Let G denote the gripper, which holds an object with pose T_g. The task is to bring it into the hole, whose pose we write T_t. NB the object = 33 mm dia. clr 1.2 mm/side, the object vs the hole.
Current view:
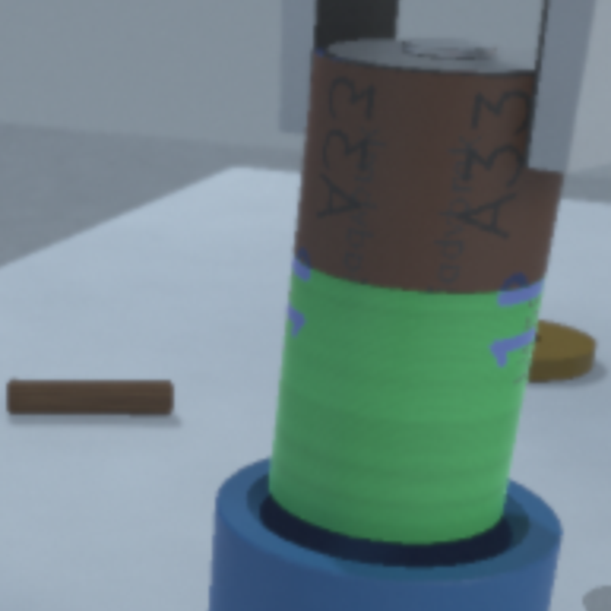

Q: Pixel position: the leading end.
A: [383, 495]
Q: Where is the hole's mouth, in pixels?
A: [385, 507]
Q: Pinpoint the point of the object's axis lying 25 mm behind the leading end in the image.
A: [407, 328]
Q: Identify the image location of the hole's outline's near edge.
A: [379, 559]
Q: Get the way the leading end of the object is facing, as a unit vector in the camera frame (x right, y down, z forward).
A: [-0.02, 0.90, 0.44]
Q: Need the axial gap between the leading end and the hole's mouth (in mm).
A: 0.5
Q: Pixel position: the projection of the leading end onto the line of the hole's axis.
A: [385, 503]
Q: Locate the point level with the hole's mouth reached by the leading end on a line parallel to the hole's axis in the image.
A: [383, 498]
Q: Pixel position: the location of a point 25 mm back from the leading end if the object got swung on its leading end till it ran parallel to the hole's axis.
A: [403, 327]
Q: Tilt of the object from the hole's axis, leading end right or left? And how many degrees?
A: 1° left
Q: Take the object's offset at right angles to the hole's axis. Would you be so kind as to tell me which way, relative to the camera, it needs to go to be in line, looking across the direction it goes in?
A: Toward the camera
